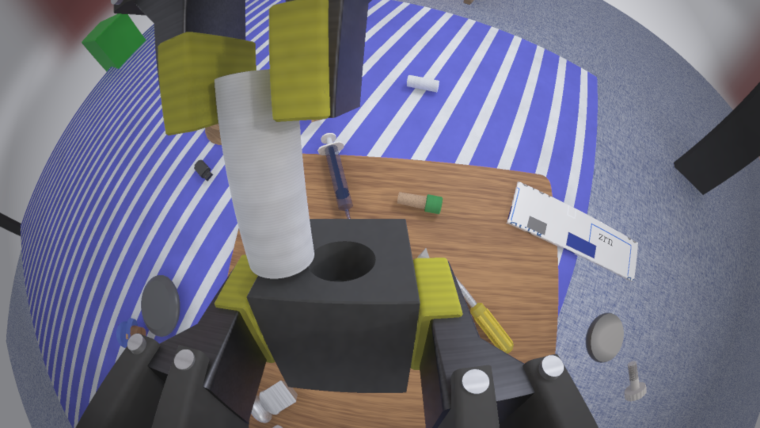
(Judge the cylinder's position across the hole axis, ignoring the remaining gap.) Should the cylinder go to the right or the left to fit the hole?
It should go to the right.
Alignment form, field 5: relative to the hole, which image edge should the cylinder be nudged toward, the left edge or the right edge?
Right edge
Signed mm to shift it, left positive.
-14.2 mm
